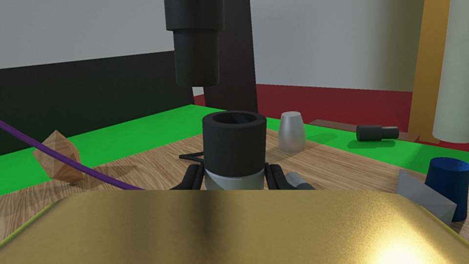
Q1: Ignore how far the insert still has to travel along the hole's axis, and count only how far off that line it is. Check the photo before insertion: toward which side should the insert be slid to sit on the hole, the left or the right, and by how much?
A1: The right, 14.7 mm
